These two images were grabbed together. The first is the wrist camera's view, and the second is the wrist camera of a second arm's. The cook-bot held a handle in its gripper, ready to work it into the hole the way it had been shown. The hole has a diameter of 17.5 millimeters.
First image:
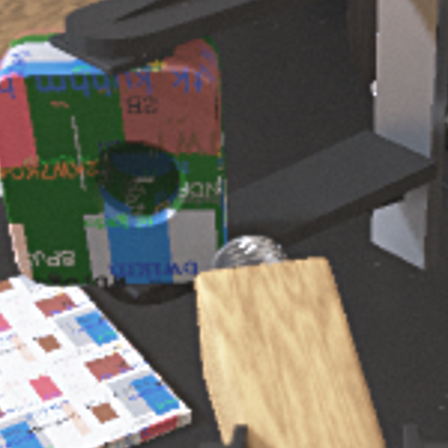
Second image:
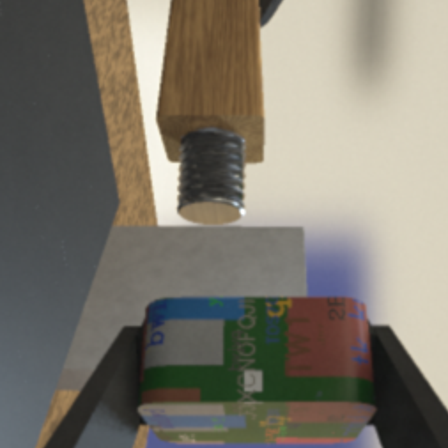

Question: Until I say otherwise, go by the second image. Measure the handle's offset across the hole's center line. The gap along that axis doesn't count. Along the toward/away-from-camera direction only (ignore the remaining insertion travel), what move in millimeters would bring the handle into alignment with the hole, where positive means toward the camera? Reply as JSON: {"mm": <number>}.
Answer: {"mm": -22}

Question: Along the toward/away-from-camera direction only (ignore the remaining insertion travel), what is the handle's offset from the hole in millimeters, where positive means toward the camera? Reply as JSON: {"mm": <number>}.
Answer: {"mm": 22}

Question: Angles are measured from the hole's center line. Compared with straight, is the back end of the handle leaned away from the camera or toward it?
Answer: Toward the camera

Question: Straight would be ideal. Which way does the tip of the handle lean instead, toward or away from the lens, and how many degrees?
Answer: Away from the lens, 9°

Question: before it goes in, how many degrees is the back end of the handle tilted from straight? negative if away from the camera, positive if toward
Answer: +9°

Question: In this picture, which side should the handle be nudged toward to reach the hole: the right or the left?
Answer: It should be nudged toward the right.

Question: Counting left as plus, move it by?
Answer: -11 mm
